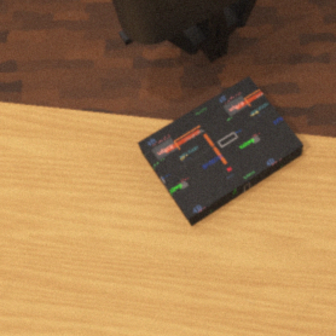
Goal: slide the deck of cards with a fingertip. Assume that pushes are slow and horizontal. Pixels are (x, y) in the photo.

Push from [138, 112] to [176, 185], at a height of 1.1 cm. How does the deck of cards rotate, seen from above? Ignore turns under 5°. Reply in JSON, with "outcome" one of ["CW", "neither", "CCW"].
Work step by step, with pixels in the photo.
In the photo, it goes mostly down.
The center of mass is at [221, 149].
The push's line passes left of the center of mass.
Pushing down, left of the center of mass, turns it counterclockwise.
Answer: {"outcome": "CCW"}
